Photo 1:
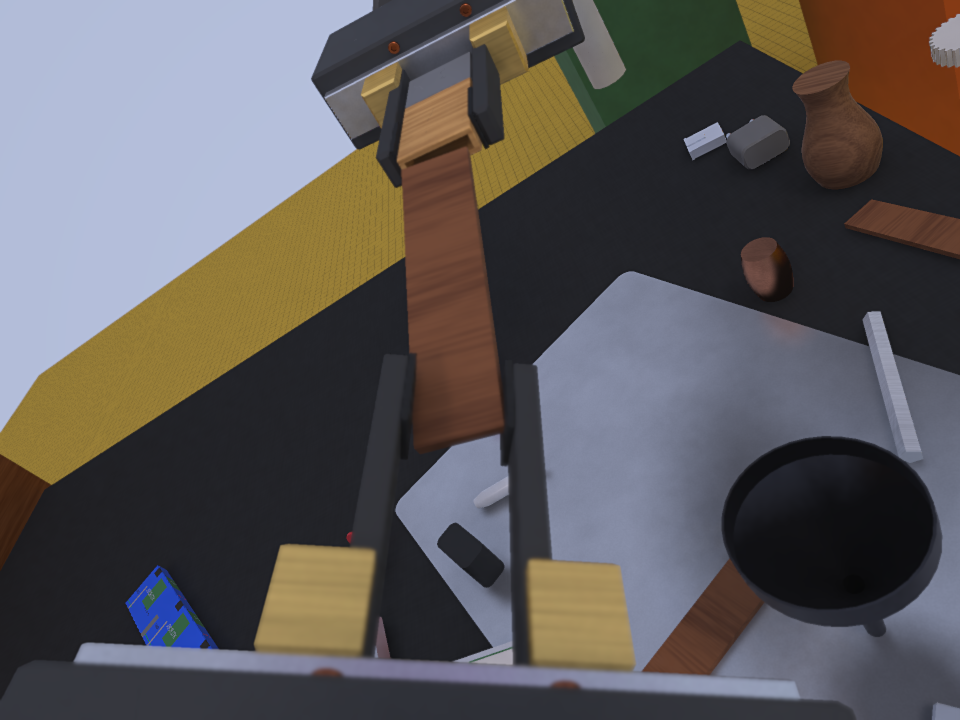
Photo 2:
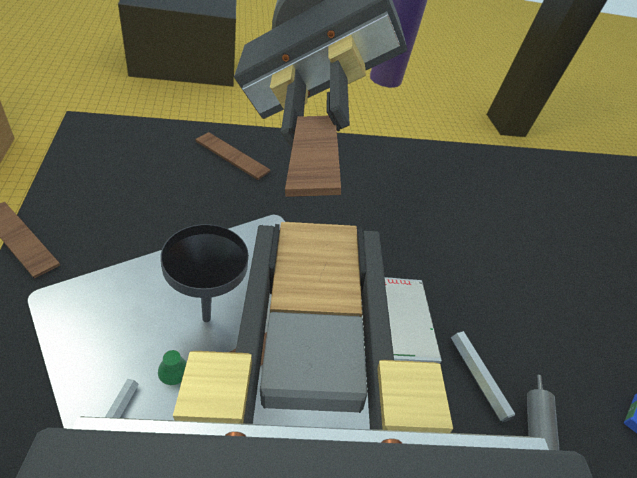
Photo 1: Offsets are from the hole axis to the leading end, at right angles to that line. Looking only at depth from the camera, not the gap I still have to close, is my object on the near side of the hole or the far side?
It's on the near side.

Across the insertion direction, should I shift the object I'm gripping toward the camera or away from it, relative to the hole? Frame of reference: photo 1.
I should shift it away from the camera.

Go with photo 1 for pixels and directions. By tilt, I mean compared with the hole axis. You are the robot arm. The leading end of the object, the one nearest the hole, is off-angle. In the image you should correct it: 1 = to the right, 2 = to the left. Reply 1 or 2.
1

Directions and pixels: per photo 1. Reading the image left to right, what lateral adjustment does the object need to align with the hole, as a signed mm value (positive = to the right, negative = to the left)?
+1.0 mm

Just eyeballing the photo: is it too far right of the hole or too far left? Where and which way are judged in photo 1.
It's too far left.

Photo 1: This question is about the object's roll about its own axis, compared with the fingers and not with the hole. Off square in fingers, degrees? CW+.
-24°

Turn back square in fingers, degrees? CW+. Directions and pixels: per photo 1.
+24°

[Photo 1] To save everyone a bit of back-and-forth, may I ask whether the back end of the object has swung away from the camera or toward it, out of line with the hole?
Away

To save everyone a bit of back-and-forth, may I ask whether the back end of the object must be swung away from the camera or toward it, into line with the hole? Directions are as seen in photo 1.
Toward

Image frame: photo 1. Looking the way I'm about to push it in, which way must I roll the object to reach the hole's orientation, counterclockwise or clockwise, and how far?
Counterclockwise, 5°.

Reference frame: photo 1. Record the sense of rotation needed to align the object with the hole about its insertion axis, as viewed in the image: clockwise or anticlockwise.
anticlockwise
